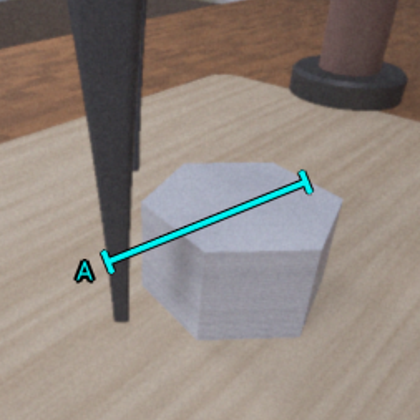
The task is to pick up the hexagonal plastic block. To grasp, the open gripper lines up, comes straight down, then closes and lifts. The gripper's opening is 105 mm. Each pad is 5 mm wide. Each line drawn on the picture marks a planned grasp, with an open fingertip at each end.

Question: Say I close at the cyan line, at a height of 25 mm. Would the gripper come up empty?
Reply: No.
